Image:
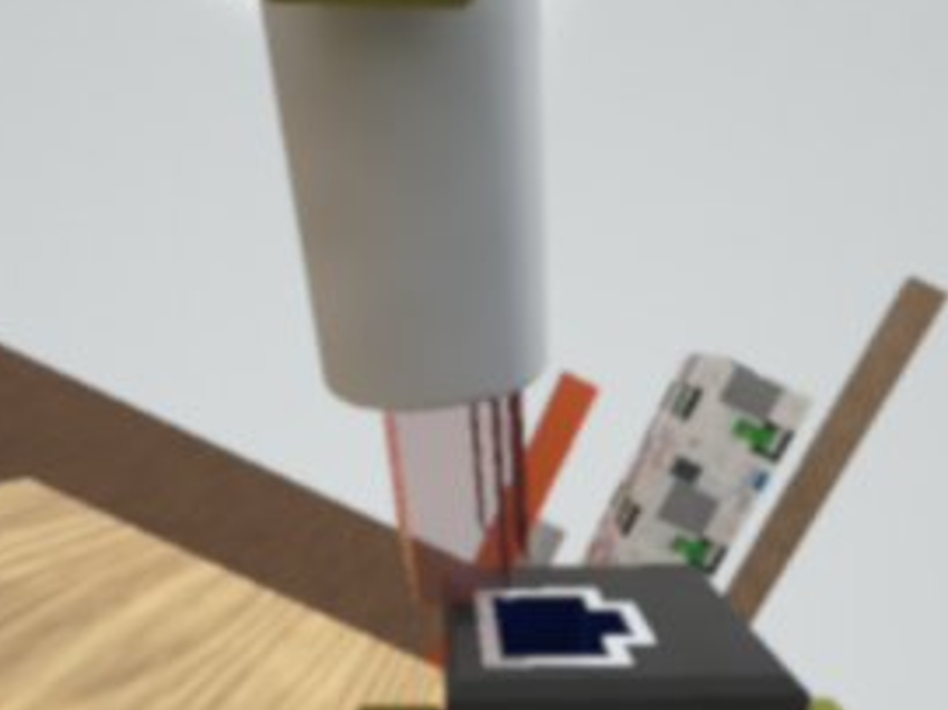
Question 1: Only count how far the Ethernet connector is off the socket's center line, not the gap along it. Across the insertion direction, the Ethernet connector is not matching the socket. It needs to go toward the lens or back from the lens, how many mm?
Toward the lens, 6.7 mm.
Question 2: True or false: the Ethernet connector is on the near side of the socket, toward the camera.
False
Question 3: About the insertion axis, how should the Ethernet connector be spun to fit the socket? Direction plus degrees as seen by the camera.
CW 9°
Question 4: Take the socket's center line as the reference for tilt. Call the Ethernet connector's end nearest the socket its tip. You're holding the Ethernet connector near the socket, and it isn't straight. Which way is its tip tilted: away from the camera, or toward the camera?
away
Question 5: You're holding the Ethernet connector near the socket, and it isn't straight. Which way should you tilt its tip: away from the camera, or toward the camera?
toward
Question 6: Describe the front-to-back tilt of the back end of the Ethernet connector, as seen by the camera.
Leaning toward the camera
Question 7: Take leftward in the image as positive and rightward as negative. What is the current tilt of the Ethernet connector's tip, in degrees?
-4°
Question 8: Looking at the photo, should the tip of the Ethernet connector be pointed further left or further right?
It should be pointed further left.
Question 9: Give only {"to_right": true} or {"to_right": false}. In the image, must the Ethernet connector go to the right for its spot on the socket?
{"to_right": true}
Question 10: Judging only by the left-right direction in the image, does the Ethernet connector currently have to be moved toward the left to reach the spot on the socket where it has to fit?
No
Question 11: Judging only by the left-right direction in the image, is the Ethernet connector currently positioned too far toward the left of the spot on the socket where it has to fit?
Yes
